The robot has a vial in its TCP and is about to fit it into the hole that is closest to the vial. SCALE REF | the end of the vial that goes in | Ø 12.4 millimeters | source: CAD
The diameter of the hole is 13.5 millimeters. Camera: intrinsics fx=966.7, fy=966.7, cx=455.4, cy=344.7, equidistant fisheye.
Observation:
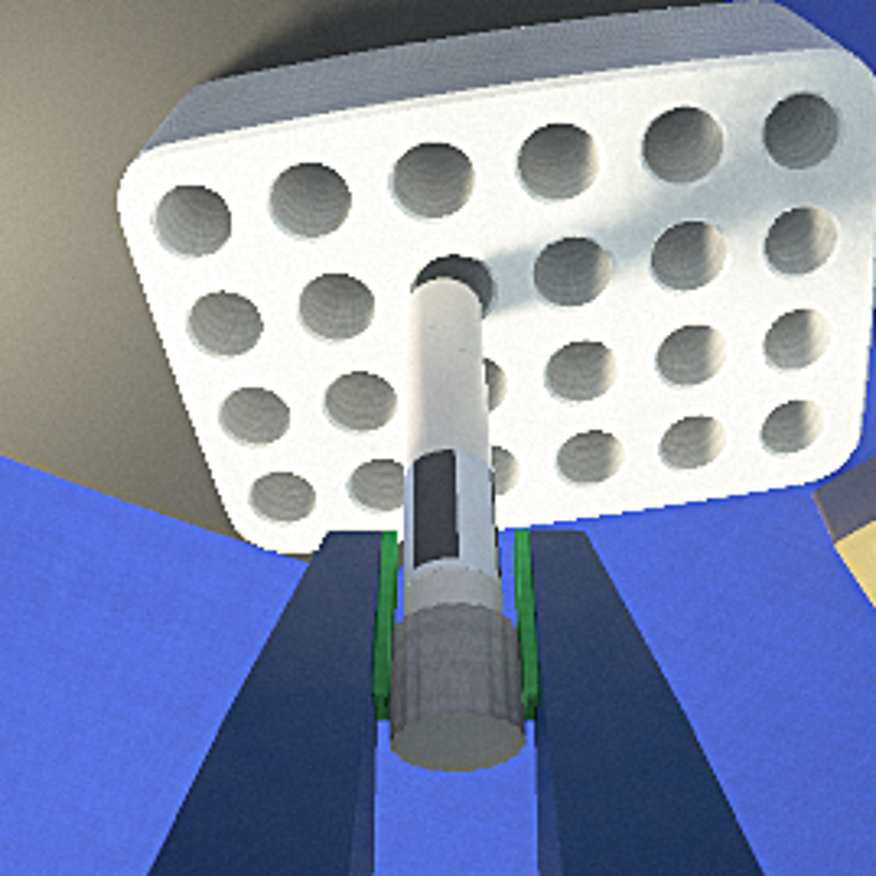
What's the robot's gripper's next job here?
Tilt the vial's rear end 8° to the near side, pivoting on its tip. Move the vial 1.9 mm right and 2.0 mm to the near side. Then push it straight in.
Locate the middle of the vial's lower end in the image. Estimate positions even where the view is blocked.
[443, 305]
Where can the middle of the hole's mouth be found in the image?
[454, 291]
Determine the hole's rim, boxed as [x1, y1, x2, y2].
[414, 256, 493, 325]
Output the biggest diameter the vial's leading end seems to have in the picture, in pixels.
66
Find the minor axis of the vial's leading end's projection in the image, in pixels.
52
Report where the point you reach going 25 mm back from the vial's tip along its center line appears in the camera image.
[446, 407]
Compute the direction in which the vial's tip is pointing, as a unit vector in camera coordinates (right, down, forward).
[-0.03, -0.65, 0.76]
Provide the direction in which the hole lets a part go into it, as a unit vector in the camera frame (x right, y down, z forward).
[-0.01, -0.53, 0.85]
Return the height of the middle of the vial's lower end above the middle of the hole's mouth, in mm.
1.0
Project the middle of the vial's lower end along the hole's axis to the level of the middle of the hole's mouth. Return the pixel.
[442, 302]
